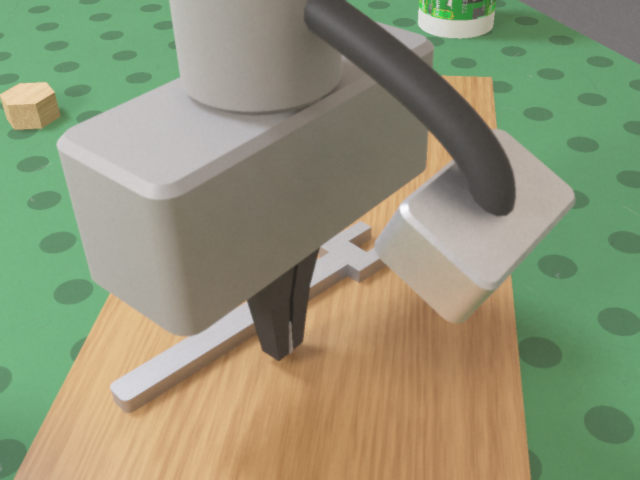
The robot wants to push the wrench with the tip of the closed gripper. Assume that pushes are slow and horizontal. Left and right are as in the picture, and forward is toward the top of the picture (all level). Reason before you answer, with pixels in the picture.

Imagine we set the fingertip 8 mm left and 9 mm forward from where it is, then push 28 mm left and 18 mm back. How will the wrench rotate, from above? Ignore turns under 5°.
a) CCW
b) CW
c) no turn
Center of mass: (275, 302)
Path: (266, 334) to (202, 362)
Looking along the push, its line passes 17 mm left of the center of mass.
The fingertip meets that side 79° from head-on, so it slides along it, and the force ends up near the center of mass.
Answer: c
